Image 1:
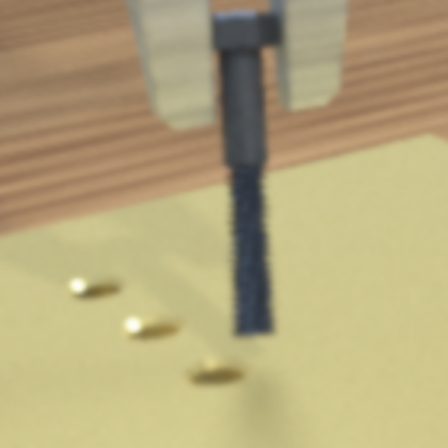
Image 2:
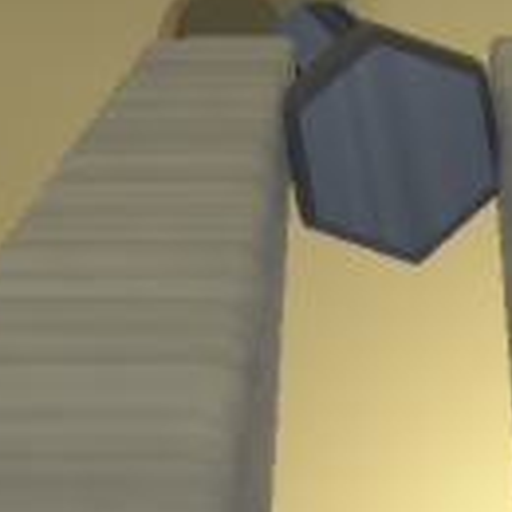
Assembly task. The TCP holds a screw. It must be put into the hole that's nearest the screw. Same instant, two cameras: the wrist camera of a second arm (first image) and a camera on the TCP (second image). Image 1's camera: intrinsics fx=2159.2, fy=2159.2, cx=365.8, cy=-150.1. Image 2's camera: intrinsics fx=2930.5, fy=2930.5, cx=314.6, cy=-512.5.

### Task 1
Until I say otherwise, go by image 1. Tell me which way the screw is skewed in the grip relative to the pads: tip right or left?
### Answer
Left
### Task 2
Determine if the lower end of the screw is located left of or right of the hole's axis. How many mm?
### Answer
Right, 5 mm
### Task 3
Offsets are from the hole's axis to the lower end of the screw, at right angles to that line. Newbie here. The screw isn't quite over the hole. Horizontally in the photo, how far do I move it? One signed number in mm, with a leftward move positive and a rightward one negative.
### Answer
+5 mm
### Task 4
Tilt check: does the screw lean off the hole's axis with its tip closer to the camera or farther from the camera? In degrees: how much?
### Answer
Closer, 16.6°
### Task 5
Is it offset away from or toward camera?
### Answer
Away
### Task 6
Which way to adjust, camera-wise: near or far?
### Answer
Near.
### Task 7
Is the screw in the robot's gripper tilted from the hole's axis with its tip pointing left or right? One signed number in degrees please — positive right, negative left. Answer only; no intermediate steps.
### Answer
-1.8
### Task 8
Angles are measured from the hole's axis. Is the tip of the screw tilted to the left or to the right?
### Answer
The tip is tilted to the left.
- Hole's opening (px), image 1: (216, 372)
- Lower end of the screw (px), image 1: (254, 334)
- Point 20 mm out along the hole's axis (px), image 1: (204, 218)
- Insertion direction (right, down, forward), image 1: [0.07, 0.98, 0.16]
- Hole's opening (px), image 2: (228, 42)
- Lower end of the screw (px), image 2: (320, 50)
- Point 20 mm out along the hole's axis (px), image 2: (209, 183)
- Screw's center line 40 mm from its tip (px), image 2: (396, 147)
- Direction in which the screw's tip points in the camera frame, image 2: [-0.08, 0.08, 0.99]
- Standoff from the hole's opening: 3 mm
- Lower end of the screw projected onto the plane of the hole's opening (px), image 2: (321, 28)
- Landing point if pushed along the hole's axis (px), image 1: (256, 360)
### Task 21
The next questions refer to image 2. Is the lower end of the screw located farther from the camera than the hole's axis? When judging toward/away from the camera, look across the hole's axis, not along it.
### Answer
No
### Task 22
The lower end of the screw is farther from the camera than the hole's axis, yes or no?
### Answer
No
